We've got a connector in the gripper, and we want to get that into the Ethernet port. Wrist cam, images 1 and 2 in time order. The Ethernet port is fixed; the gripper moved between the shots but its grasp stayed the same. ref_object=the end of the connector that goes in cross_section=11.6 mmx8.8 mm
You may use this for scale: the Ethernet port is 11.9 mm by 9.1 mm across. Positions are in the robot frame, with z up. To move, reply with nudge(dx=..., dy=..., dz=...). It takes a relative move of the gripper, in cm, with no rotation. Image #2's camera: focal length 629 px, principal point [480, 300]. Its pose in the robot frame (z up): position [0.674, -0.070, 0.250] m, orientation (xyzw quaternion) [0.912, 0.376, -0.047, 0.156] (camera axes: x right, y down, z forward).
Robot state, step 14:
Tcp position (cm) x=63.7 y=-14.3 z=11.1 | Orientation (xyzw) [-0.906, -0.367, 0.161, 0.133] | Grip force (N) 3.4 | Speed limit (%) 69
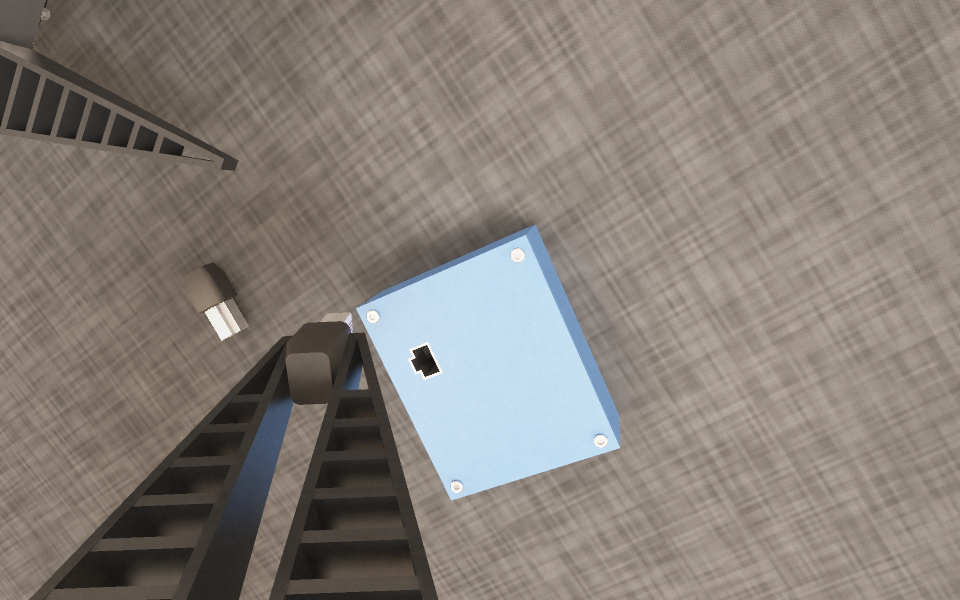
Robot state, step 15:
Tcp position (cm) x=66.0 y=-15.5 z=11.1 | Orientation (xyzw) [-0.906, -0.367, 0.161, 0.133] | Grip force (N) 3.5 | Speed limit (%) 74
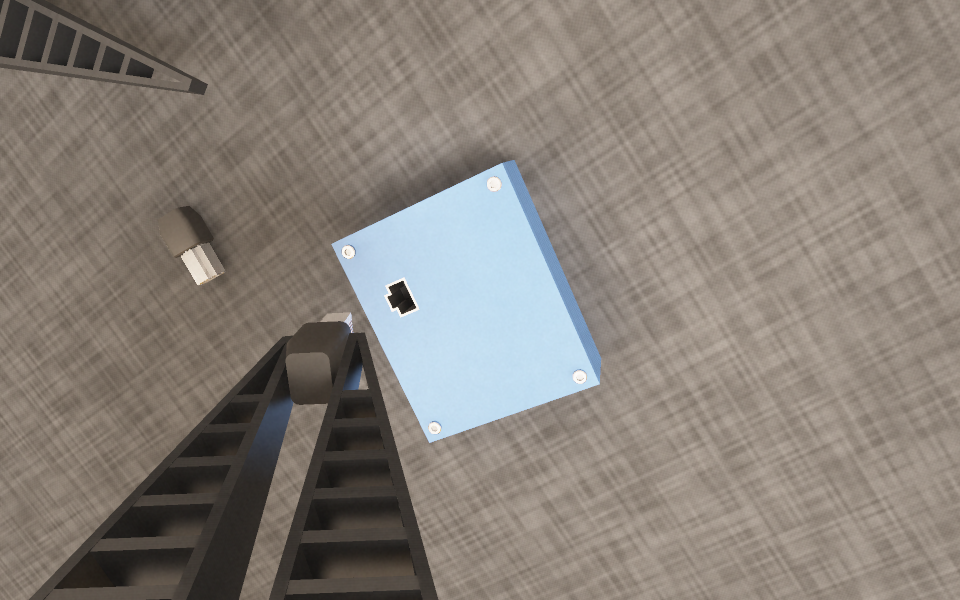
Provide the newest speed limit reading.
74%
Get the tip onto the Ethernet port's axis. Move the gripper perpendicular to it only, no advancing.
nudge(dx=0.1, dy=-0.9, dz=0.0)
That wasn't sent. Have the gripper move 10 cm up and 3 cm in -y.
nudge(dx=0.0, dy=-3.0, dz=10.0)
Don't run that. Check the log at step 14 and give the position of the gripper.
x=63.7 y=-14.3 z=11.1
